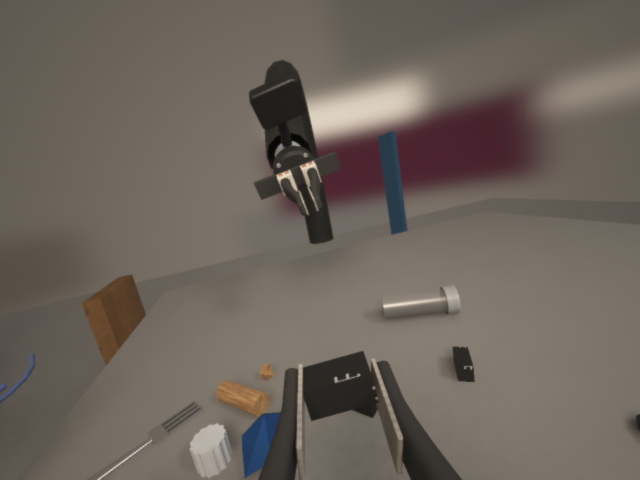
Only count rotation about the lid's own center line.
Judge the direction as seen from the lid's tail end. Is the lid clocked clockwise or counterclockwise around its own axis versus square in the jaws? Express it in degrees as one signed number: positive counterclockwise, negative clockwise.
12
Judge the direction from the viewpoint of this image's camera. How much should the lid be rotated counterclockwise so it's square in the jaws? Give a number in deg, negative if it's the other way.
-12
